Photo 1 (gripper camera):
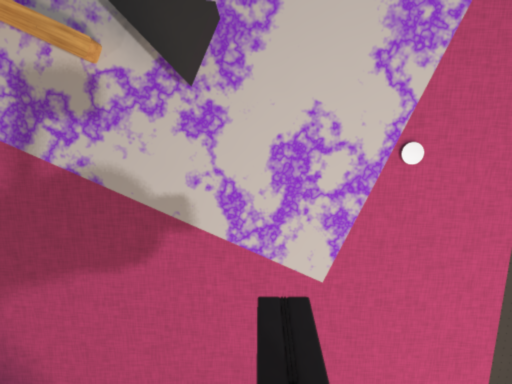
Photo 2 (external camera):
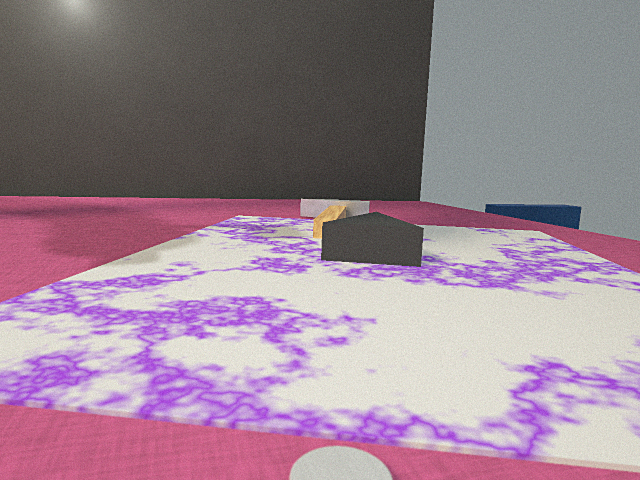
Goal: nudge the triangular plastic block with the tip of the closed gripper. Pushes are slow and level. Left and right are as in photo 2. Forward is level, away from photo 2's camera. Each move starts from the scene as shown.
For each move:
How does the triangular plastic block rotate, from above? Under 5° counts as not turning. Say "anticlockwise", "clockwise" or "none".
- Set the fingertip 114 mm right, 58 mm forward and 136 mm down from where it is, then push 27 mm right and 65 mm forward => anticlockwise
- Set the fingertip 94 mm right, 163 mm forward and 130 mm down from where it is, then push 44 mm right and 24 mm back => clockwise
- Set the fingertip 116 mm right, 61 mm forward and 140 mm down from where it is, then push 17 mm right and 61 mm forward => none
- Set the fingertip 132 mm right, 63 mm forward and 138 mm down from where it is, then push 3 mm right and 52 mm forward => none
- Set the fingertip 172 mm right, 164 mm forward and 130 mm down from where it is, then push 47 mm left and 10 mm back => anticlockwise
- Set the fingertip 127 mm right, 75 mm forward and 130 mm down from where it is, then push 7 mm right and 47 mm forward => none
